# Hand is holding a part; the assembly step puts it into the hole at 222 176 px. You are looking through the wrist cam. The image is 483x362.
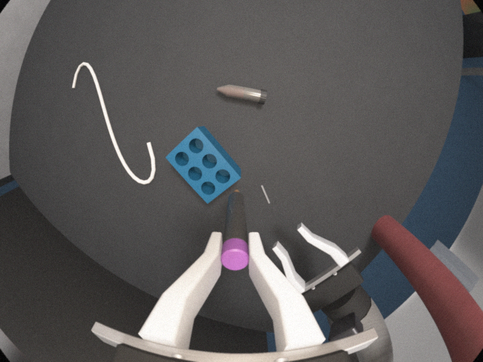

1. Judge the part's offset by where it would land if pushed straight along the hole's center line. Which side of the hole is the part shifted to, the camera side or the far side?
The far side, 10 mm.
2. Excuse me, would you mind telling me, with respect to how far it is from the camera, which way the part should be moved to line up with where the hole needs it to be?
Nearer the camera
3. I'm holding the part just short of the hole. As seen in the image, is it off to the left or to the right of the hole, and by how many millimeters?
To the right, 20 mm
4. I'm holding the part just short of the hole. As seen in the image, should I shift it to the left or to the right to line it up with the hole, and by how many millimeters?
To the left, 20 mm
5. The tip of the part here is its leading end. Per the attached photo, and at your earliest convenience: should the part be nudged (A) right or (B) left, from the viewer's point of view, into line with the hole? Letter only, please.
B
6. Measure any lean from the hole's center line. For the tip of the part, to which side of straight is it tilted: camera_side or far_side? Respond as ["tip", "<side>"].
["tip", "far_side"]
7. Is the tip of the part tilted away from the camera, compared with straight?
Yes
